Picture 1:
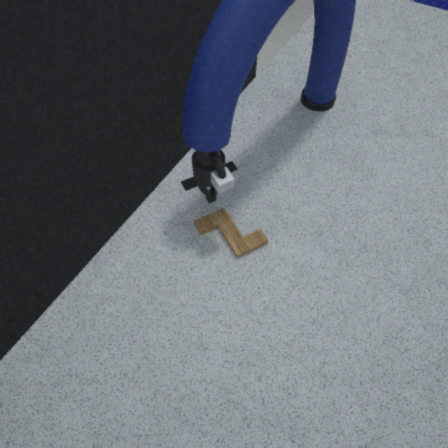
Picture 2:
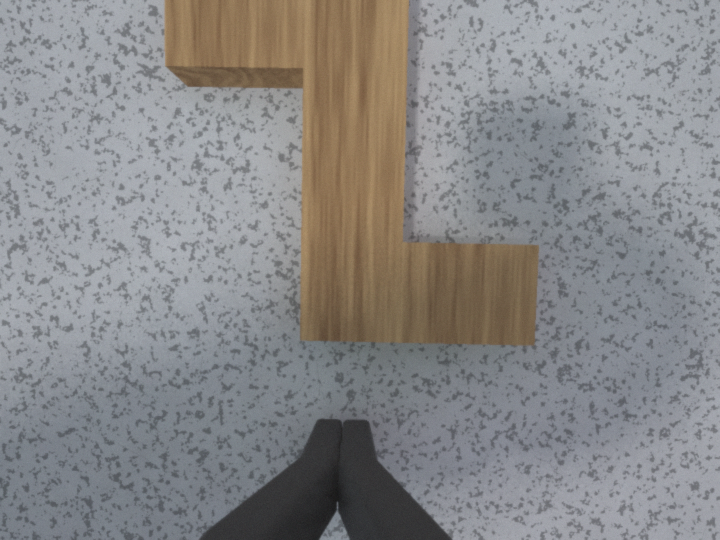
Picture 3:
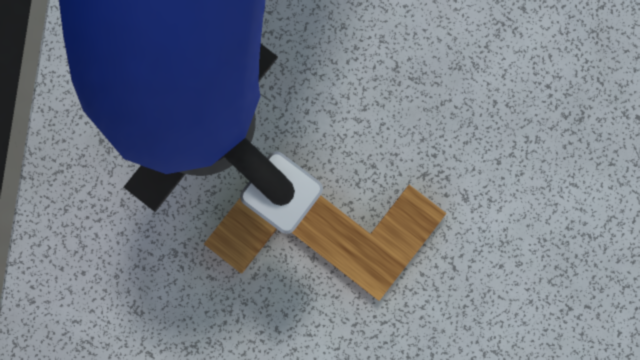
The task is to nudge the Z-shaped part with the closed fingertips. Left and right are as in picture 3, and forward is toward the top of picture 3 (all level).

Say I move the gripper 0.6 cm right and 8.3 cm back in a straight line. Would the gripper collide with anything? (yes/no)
yes
